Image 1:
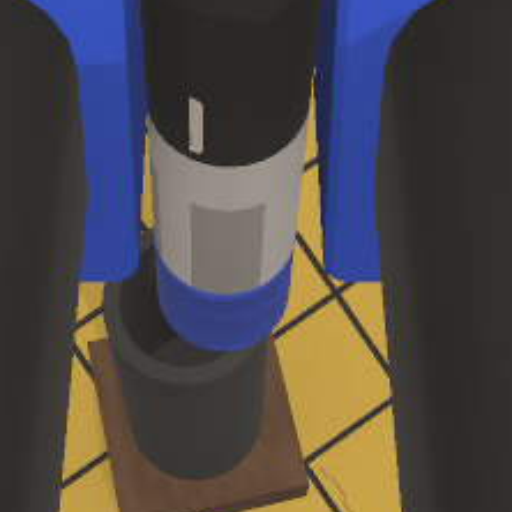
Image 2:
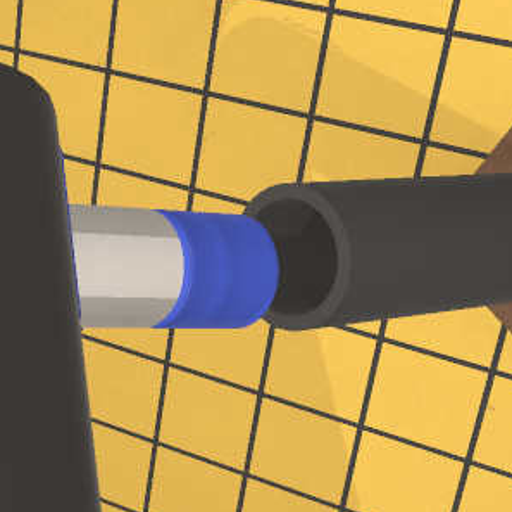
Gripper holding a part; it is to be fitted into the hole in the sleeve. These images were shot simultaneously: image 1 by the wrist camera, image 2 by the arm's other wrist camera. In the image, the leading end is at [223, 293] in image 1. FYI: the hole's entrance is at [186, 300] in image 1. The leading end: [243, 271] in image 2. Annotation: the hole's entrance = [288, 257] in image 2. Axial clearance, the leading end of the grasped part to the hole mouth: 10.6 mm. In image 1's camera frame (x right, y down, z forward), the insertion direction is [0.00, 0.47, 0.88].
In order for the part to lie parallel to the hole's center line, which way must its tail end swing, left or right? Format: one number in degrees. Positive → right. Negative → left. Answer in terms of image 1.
-1
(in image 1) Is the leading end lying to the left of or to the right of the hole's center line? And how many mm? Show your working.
Leading end at [223, 293], hole at [186, 300]
Gap along the axis ≈ 10.6 mm
Pushed straight in, it lands at [224, 332]
Its miss has a component of 35.9 px right
Scale that way ≈ 12.41 px/mm
Offset = 35.9 / 12.41 = 2.9 mm
Final answer: right, 2.9 mm
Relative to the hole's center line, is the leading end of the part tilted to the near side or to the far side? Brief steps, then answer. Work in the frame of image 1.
If it were straight, the part would be seen about 17° from end-on
It's seen about 23° from end-on
Its tail end leans 23 - 17 = 6° to the far side, so its leading end points to the near side
Final answer: near side
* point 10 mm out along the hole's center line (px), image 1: [182, 261]
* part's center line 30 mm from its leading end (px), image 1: [228, 94]
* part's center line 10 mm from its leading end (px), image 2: [155, 268]
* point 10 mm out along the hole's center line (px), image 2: [212, 264]
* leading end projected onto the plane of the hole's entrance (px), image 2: [324, 264]
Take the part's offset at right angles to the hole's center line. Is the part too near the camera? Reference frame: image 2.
Yes
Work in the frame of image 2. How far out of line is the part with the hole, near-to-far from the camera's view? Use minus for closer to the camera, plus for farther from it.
-4.0 mm
